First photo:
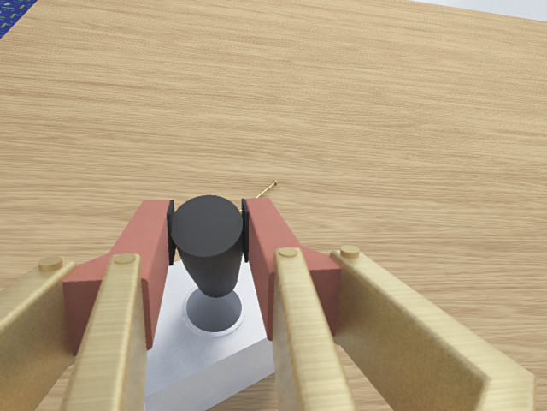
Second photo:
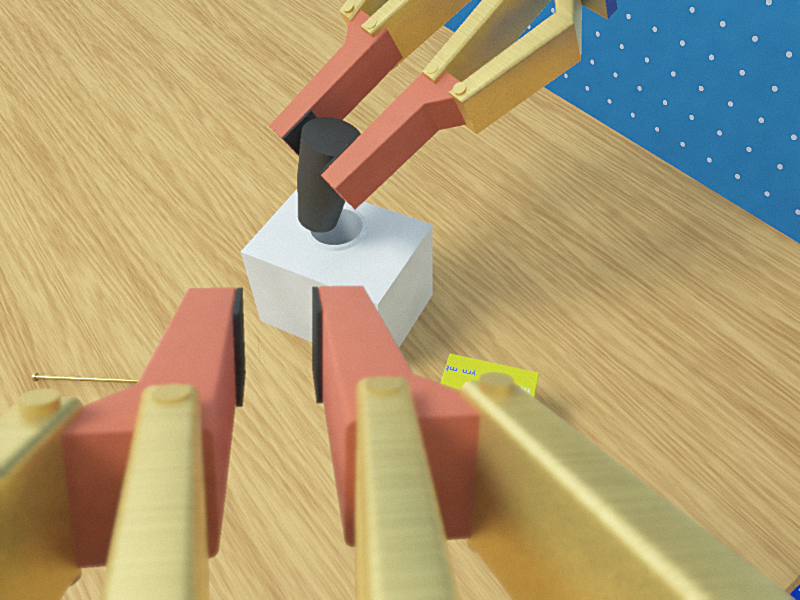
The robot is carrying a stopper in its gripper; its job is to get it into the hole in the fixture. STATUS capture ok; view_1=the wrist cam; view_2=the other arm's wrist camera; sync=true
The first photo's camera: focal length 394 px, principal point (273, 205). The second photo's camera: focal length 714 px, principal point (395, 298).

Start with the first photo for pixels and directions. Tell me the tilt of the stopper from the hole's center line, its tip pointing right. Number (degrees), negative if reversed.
7

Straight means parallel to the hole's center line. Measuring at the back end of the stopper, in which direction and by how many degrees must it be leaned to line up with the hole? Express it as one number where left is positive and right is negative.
-7°

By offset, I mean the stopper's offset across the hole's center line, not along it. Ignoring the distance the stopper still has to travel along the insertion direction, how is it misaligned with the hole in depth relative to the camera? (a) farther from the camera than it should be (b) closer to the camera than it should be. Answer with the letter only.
a

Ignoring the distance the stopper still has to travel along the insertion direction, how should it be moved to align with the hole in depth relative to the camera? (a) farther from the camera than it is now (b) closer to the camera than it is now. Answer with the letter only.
b

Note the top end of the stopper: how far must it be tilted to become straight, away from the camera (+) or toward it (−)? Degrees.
12°

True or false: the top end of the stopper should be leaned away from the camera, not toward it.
True
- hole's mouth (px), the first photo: (214, 306)
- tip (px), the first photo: (217, 278)
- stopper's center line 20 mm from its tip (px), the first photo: (213, 256)
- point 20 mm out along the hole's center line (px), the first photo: (217, 278)
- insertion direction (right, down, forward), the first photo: [-0.16, 0.71, 0.68]
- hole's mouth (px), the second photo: (336, 226)
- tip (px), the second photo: (317, 218)
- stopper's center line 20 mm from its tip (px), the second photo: (324, 183)
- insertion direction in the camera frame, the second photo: [0.04, 0.65, 0.76]
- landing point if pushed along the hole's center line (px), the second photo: (320, 233)
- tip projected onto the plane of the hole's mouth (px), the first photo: (216, 290)

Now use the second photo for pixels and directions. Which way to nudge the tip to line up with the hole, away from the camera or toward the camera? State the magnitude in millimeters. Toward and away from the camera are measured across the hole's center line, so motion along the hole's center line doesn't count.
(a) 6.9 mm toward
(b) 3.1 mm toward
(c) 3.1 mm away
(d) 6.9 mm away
c

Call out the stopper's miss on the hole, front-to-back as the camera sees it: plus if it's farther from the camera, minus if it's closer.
-3.1 mm
